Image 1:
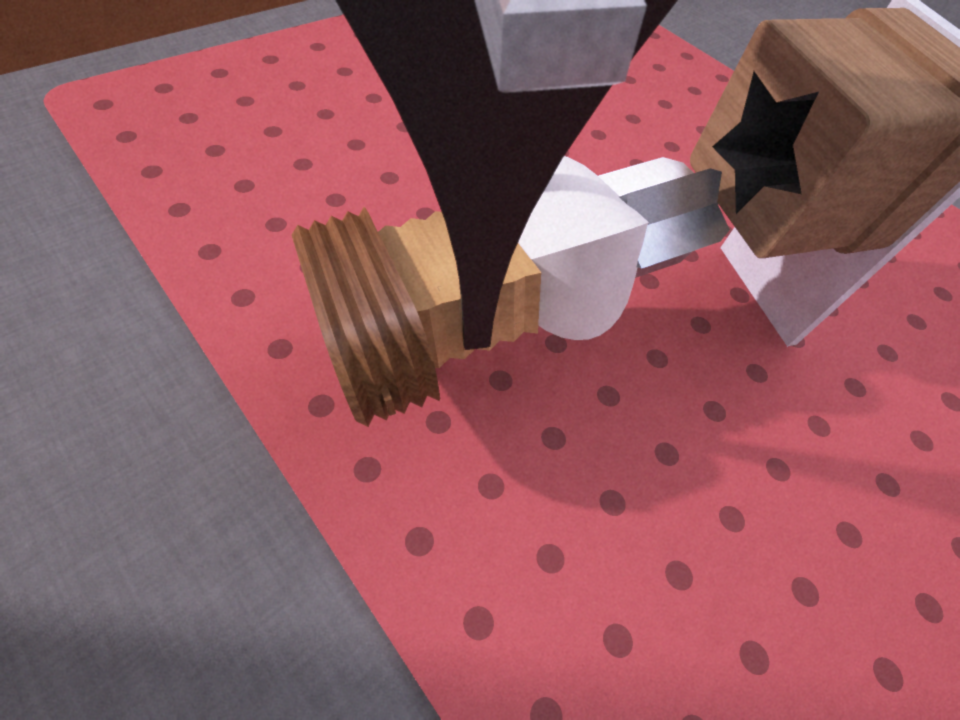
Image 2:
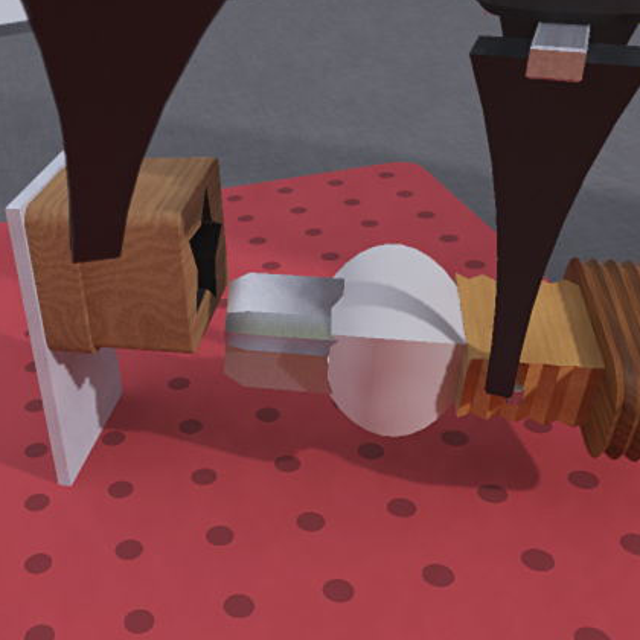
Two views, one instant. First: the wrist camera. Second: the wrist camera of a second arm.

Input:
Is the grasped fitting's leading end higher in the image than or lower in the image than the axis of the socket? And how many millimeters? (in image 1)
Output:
14 mm lower

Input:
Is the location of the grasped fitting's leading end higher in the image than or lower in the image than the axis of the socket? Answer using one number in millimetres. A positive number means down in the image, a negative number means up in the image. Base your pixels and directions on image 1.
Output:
14

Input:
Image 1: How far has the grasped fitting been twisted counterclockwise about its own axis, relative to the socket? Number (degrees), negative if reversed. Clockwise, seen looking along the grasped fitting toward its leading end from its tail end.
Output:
10

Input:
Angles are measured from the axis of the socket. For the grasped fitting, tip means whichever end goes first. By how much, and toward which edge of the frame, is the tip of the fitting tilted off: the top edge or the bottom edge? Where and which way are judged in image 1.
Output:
9° toward the top edge

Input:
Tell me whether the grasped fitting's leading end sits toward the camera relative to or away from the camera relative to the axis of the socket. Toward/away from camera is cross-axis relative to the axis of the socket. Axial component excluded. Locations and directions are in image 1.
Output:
away

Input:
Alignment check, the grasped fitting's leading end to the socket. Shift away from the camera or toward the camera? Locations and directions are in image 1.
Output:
toward
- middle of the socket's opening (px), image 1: (760, 145)
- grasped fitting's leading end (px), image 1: (699, 204)
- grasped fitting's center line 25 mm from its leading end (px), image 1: (624, 228)
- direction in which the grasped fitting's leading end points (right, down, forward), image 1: [0.92, -0.33, 0.21]
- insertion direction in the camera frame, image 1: [0.96, -0.17, 0.23]
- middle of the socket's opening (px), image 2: (206, 252)
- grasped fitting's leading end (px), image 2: (227, 326)
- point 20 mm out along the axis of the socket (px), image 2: (279, 255)
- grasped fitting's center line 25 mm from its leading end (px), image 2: (319, 333)
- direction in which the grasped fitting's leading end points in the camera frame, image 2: [-0.98, -0.05, 0.21]
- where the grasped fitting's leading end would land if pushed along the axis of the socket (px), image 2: (210, 325)
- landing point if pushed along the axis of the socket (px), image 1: (713, 203)

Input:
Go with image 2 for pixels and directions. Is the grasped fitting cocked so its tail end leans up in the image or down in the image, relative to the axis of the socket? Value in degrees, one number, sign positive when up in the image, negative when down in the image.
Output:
-1

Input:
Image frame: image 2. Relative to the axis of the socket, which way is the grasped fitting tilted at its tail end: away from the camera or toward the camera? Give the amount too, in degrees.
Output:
9 degrees away
